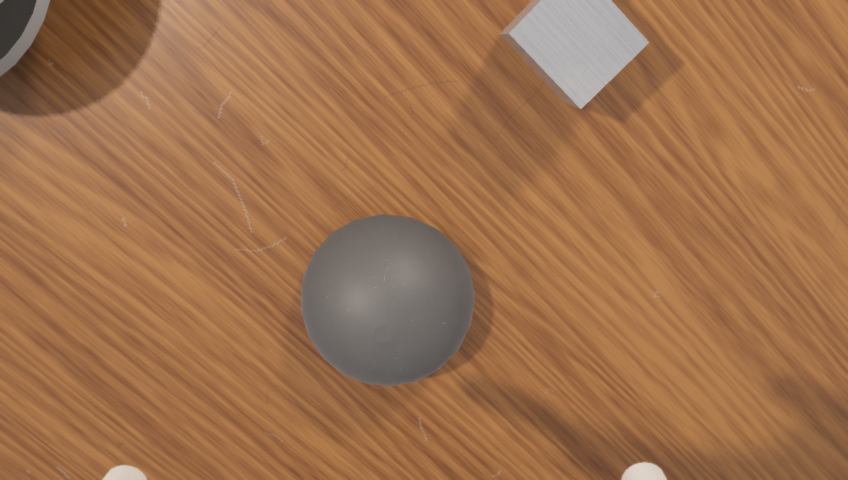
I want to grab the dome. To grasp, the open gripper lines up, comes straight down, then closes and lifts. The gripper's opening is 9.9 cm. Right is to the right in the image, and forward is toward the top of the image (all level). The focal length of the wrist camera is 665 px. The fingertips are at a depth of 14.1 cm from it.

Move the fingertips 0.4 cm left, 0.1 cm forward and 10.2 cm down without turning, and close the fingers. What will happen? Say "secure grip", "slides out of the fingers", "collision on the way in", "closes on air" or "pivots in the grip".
secure grip

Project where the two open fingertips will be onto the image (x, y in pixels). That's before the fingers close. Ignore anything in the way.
(254, 297) and (530, 295)

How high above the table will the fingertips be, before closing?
1.0 cm
